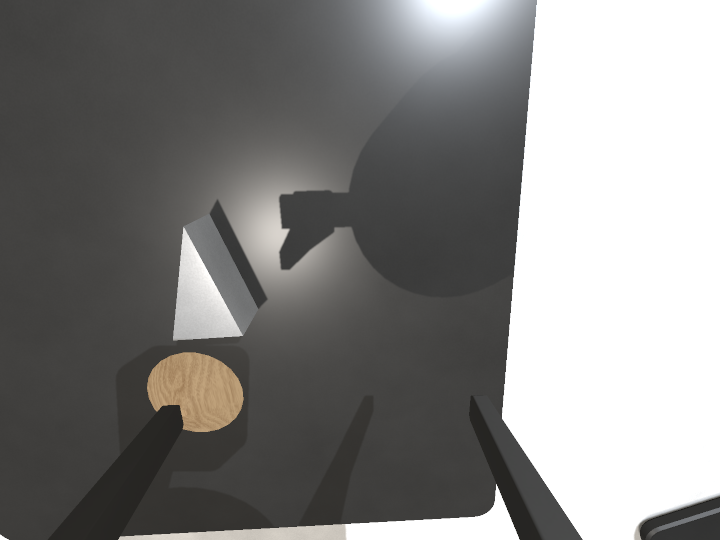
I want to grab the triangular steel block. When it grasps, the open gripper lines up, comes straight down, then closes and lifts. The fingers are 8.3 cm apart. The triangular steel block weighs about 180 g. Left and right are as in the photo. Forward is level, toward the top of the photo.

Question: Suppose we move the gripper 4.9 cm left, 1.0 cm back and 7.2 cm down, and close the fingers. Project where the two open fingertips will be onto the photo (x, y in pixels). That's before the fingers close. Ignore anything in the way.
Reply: [146, 329] and [320, 324]

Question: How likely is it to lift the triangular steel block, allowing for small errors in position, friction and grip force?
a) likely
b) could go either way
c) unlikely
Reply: b

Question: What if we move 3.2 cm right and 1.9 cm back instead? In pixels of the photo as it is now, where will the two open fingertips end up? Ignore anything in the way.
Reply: [296, 464] and [566, 455]
